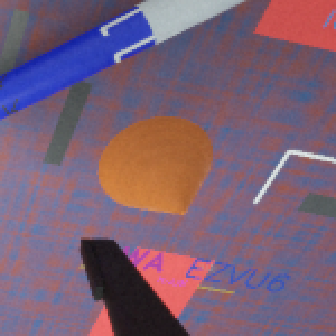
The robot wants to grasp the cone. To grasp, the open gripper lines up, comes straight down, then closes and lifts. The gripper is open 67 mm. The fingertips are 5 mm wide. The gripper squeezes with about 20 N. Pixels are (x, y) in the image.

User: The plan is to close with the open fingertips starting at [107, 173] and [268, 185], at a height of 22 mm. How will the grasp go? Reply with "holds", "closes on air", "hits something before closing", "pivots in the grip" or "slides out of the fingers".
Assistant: slides out of the fingers
